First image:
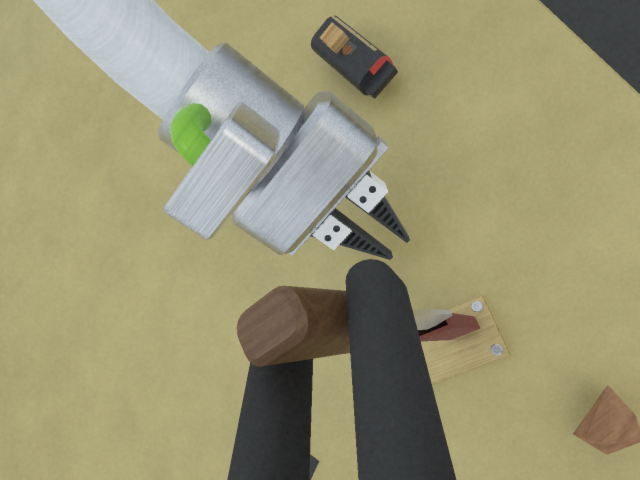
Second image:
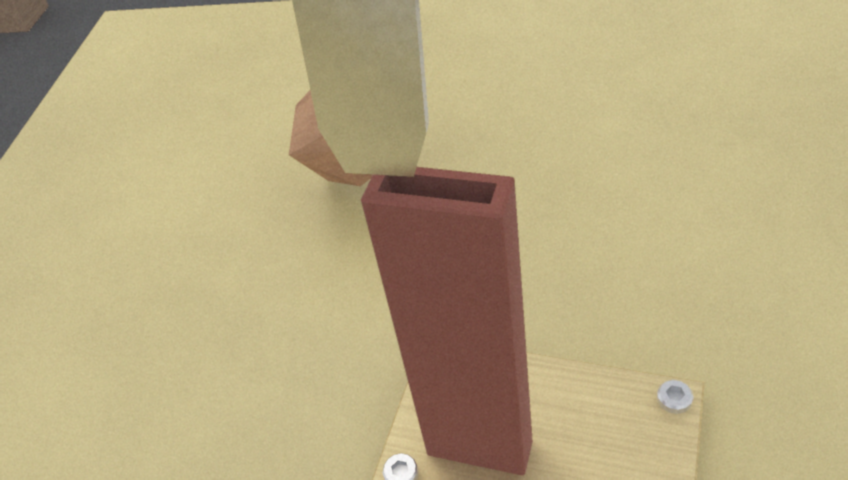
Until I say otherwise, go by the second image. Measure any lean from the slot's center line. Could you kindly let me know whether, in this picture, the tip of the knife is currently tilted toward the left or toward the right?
The tip is tilted toward the left.

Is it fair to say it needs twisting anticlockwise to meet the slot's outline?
No

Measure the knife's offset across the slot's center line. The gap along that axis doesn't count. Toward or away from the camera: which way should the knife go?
Toward the camera

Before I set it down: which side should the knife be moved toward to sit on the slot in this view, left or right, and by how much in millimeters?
Right, 7.2 millimeters

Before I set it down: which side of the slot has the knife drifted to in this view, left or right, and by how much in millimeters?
Left, 7.2 millimeters
